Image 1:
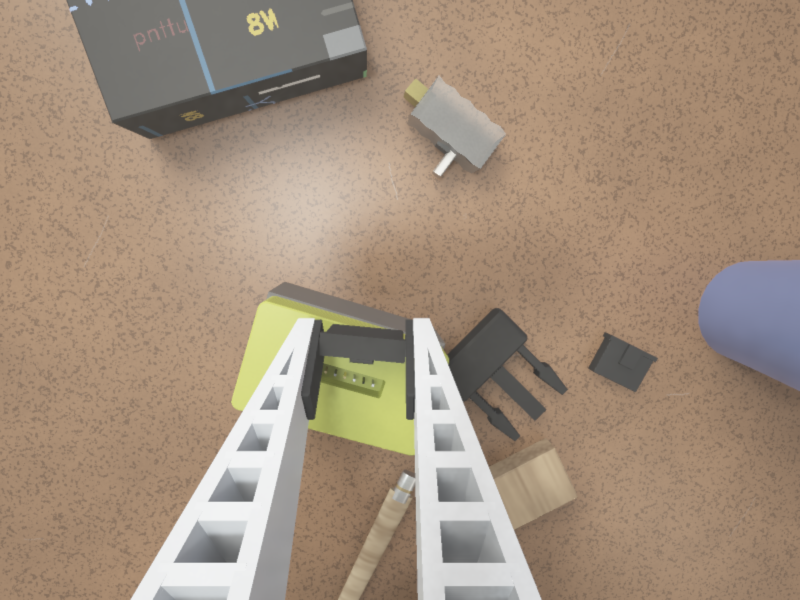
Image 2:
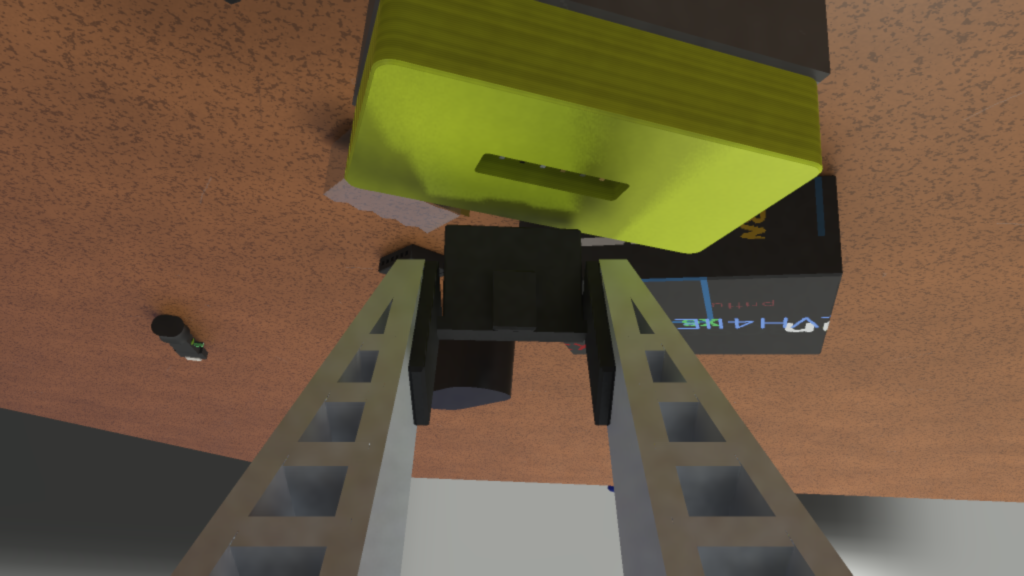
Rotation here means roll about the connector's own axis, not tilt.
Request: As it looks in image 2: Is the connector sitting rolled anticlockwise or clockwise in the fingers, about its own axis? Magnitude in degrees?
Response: Clockwise, 6°
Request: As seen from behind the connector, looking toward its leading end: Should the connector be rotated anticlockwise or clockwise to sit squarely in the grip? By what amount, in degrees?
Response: Anticlockwise, 6°
